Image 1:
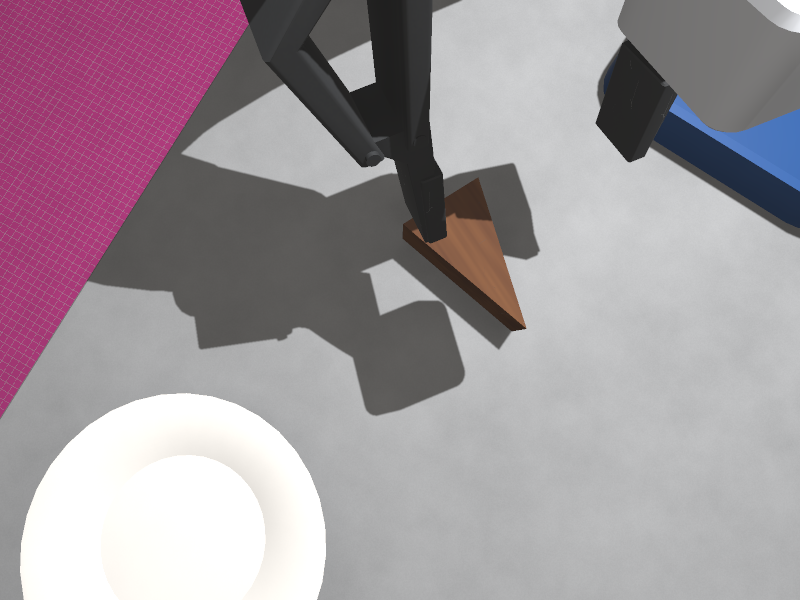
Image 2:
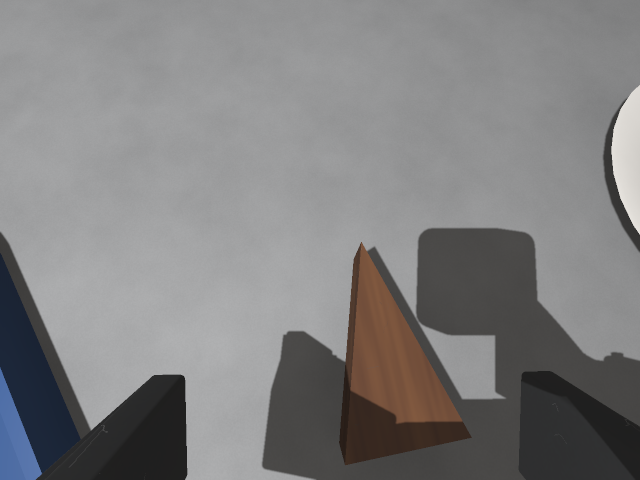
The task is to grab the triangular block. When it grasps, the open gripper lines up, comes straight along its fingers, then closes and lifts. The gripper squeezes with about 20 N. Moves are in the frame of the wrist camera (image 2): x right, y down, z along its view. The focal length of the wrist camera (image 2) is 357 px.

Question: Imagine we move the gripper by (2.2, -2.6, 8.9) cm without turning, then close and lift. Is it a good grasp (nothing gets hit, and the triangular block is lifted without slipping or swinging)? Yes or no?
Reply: Yes
